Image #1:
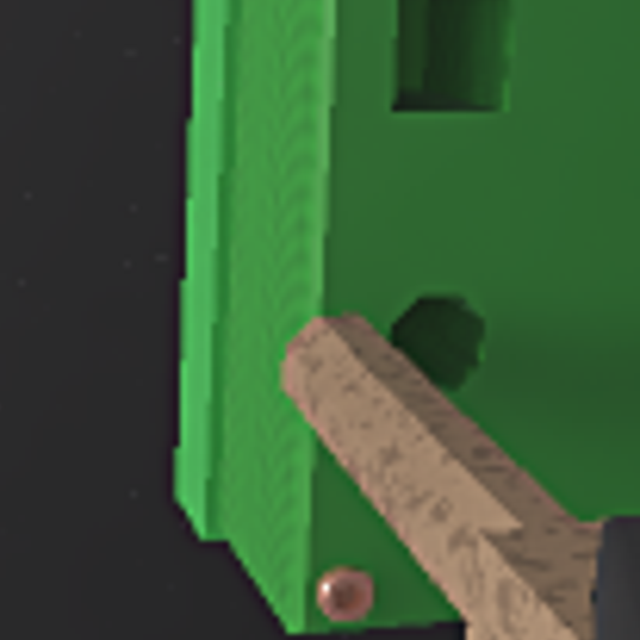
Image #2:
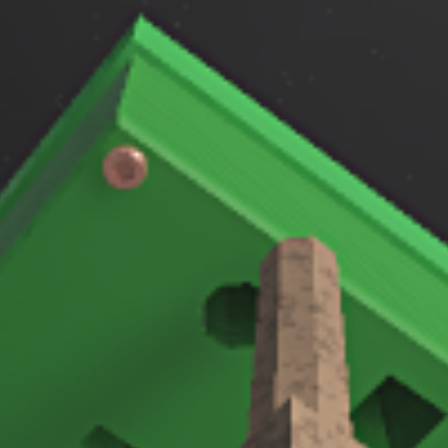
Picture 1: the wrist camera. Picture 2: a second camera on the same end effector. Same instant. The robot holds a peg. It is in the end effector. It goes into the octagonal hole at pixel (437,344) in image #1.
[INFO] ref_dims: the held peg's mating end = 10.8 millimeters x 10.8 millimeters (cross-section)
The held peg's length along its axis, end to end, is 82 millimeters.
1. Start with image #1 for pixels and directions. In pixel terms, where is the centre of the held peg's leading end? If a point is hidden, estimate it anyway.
[332, 362]

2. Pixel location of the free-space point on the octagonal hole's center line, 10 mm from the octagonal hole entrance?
[472, 368]

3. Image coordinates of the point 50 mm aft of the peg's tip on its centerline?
[530, 578]

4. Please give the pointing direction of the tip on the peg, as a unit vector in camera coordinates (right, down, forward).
[-0.25, -0.08, 0.97]

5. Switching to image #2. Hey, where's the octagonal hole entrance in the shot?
[237, 316]

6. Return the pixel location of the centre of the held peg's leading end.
[299, 270]

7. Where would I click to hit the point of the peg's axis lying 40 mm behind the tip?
[300, 407]

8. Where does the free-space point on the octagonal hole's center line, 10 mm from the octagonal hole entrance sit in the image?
[238, 348]

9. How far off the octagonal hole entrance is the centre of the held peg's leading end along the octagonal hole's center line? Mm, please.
6.1 mm

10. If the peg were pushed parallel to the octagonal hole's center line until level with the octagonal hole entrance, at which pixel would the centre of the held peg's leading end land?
[297, 252]

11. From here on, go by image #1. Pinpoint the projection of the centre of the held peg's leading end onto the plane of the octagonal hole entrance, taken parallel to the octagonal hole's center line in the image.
[315, 347]

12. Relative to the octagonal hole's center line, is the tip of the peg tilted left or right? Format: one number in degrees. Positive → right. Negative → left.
+0.2

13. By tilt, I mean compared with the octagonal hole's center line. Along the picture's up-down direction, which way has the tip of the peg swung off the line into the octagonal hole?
Upward

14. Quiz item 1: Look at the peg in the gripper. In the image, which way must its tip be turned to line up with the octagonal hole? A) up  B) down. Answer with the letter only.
B

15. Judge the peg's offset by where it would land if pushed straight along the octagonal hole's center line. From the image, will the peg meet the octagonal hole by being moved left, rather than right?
No

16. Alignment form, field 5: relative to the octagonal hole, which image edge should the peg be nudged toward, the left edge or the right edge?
Right edge

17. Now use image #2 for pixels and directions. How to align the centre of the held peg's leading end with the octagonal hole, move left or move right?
left

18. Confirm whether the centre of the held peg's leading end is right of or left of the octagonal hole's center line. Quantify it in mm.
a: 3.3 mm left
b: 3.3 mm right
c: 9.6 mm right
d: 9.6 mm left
c

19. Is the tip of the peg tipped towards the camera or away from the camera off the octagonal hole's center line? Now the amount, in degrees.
away, 2.7 degrees

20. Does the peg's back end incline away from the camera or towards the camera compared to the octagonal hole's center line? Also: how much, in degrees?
towards, 2.7 degrees
